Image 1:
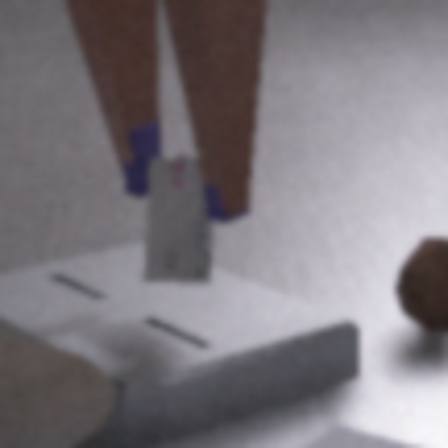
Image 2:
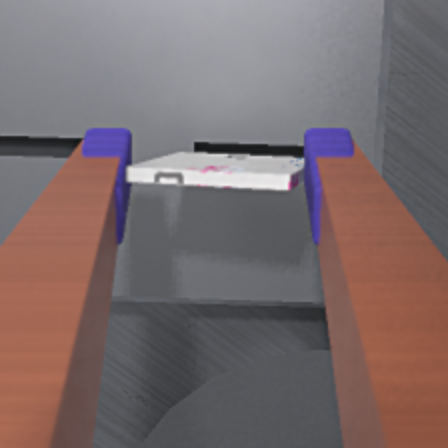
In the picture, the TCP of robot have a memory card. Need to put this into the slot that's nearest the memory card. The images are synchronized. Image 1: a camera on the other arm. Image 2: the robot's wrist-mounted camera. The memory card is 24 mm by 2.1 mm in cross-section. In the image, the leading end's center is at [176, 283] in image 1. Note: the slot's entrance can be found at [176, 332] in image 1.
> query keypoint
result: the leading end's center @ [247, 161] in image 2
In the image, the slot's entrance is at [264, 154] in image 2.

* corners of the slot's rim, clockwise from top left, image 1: [140, 320], [152, 316], [214, 345], [202, 348]
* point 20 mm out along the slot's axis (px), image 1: [175, 255]
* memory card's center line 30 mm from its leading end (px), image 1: [182, 163]
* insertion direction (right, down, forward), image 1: [0.02, 0.97, 0.24]
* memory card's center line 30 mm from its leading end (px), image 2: [209, 177]
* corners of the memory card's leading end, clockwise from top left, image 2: [180, 152], [318, 158], [317, 171], [179, 164]
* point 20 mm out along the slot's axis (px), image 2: [269, 196]
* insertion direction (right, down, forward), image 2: [0.00, -0.21, 0.98]
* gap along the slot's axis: 11 mm
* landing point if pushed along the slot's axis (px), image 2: [246, 139]
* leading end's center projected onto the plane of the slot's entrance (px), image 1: [176, 326]
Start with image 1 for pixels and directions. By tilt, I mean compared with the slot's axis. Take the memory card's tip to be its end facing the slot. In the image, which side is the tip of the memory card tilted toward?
Left
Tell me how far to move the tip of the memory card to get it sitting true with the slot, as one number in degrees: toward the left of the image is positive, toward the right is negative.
-4°
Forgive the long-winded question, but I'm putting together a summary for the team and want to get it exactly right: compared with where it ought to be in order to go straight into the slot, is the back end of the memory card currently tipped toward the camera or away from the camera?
Away
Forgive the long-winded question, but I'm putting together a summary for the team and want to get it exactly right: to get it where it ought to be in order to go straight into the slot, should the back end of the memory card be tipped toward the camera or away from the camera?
Toward
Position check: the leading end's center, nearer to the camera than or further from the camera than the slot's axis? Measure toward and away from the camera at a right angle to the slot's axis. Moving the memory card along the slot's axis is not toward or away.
further
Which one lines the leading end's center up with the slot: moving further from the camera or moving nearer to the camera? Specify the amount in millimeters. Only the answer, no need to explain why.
nearer, 4 mm
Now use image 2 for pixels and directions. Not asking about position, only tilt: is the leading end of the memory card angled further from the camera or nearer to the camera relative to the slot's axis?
further
